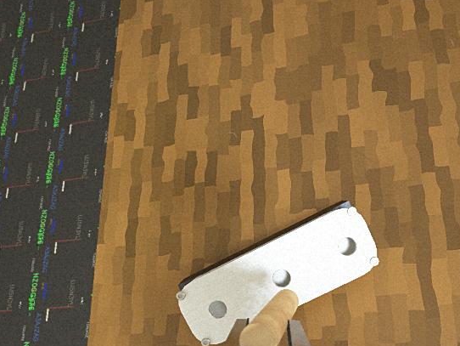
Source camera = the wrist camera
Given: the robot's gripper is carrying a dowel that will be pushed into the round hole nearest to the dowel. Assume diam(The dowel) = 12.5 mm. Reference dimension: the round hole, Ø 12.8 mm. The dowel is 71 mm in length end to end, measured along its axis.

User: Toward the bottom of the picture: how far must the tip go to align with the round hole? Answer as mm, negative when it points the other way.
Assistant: 1

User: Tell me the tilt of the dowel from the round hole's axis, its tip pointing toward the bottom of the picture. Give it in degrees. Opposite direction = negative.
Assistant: 0

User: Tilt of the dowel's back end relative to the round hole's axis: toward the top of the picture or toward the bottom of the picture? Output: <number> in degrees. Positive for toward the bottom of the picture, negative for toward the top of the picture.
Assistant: 0

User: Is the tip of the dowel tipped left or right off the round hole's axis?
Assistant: Right

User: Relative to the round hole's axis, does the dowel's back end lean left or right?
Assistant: Left
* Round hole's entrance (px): (281, 278)
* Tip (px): (286, 301)
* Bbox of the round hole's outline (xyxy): [272, 269, 290, 287]
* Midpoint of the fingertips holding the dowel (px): (268, 324)
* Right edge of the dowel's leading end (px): (298, 301)
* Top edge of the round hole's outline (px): (281, 269)

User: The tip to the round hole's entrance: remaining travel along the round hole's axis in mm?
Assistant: Can't tell exactly from nearly end-on: probably 60 to 90 mm. A look from the side would help.
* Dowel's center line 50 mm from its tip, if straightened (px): (291, 327)
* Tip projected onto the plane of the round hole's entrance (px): (281, 277)
